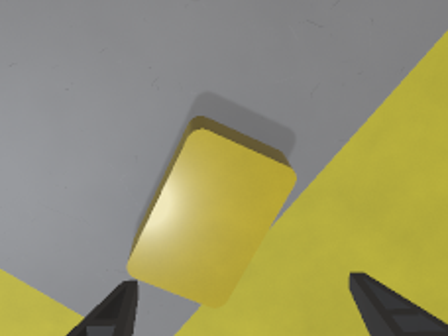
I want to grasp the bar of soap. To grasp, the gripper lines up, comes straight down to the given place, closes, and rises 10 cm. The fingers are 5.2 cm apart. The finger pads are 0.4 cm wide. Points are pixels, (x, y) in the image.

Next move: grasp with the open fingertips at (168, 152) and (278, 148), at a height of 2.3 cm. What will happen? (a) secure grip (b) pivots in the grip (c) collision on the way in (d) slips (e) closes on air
d
